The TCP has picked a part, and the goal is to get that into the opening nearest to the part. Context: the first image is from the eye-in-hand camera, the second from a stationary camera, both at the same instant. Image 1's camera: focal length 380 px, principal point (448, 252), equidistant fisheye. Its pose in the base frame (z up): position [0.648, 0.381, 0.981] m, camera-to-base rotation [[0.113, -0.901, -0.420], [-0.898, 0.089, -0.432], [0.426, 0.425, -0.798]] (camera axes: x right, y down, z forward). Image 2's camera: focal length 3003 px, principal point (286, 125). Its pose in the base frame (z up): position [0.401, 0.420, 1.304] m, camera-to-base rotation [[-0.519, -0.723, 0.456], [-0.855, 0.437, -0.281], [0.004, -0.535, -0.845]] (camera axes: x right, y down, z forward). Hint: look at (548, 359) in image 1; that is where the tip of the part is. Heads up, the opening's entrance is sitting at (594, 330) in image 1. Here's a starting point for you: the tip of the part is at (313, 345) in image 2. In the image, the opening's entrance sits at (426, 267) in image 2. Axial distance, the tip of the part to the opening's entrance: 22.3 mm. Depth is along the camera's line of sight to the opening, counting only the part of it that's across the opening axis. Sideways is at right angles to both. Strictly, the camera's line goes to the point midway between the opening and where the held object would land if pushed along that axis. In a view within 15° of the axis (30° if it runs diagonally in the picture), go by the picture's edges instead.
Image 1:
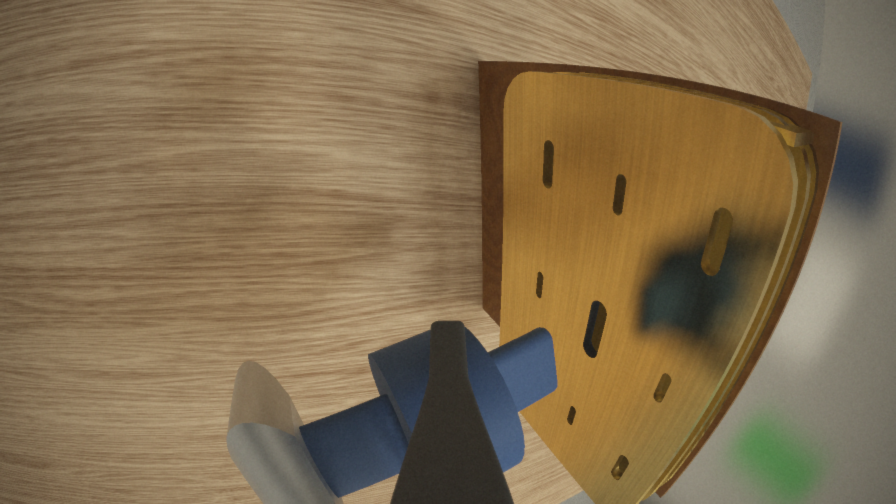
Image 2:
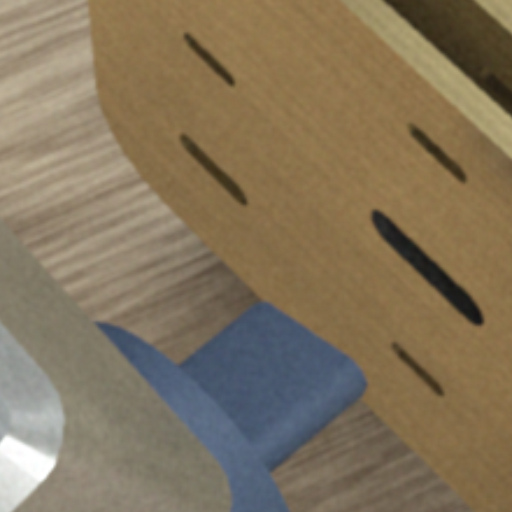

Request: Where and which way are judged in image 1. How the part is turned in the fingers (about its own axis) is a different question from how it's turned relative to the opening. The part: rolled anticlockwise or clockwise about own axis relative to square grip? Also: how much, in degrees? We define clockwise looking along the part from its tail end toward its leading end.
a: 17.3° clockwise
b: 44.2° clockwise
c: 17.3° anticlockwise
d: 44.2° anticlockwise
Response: c

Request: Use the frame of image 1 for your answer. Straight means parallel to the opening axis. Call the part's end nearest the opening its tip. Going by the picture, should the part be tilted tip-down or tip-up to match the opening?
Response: tip-down

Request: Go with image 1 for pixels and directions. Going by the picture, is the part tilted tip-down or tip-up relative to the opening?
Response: tip-up

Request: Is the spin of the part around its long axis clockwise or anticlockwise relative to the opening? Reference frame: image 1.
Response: Anticlockwise

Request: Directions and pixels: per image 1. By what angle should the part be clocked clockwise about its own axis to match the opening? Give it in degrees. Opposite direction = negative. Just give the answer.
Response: 17.1

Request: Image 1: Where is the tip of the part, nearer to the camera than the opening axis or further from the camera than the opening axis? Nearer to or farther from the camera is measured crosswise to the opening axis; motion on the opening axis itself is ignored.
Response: Nearer

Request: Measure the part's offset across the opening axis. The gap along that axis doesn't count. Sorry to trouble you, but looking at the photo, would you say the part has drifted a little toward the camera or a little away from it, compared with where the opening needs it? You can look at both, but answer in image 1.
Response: toward

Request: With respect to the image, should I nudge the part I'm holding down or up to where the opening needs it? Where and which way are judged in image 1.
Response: up

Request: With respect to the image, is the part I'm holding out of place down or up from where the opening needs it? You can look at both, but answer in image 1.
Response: down

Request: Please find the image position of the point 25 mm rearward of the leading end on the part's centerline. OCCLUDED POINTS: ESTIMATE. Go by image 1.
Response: (480, 395)

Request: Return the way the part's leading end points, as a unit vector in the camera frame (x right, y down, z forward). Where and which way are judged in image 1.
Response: [0.88, -0.30, 0.37]

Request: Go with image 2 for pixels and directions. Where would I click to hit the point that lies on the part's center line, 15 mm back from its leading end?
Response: (238, 406)

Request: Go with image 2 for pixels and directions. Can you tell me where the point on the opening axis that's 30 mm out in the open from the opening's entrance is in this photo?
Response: (275, 386)

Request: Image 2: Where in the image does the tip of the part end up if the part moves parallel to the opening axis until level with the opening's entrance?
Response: (425, 256)

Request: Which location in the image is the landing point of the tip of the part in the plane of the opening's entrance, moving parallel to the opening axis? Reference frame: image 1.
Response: (599, 333)
